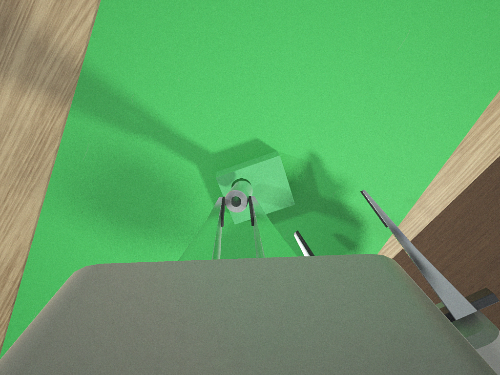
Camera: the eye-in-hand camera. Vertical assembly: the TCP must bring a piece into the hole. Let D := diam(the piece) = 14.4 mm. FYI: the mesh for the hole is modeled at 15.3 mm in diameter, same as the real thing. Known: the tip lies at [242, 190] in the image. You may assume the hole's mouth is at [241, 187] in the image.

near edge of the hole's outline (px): [240, 178]
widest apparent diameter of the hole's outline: 21 px
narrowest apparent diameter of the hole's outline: 19 px
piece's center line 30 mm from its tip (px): [236, 201]

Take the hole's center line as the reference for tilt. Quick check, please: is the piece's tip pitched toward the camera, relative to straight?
No

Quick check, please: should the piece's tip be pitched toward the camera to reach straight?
Yes

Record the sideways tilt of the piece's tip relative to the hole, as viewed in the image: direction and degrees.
Right, 9°

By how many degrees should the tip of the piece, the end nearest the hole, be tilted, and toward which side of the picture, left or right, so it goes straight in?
9° to the left
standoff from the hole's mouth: 9.3 mm
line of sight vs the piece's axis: 15°
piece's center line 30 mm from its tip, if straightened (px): [244, 208]
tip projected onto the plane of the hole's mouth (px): [242, 186]
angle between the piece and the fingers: 12°
